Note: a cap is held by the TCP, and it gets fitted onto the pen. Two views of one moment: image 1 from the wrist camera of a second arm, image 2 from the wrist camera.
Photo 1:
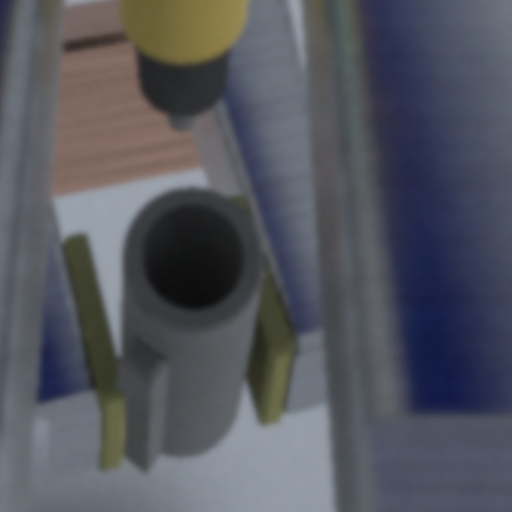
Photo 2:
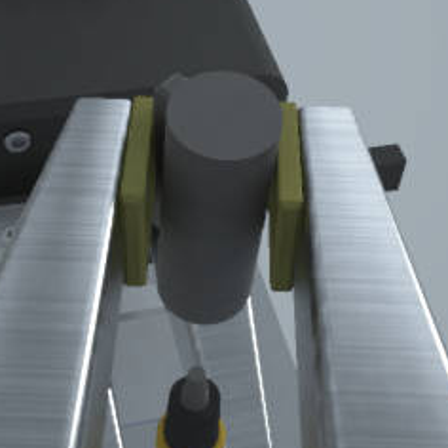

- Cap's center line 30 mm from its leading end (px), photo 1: [180, 386]
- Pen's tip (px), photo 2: [197, 373]
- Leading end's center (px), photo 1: [193, 255]
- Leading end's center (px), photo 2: [203, 282]
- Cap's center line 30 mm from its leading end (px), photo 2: [224, 119]
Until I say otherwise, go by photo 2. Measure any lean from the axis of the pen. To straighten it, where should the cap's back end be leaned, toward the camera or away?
It should be leaned away from the camera.
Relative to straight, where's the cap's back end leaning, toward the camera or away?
It's leaning toward the camera.
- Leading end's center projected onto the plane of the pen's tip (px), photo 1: [194, 163]
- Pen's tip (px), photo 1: [182, 119]
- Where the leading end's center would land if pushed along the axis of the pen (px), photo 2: [197, 347]
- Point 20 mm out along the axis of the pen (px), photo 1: [181, 258]
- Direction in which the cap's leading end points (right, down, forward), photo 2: [-0.08, 0.71, 0.70]
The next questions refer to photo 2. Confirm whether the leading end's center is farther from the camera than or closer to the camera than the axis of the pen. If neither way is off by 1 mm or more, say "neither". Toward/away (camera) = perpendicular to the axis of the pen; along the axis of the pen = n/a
Farther
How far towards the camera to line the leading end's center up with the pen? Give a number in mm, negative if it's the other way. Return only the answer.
3.8
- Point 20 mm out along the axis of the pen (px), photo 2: [208, 269]
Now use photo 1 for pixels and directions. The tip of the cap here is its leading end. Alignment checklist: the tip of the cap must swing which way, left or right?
left
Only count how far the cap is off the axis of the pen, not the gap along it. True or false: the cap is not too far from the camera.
True
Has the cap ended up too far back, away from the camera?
No
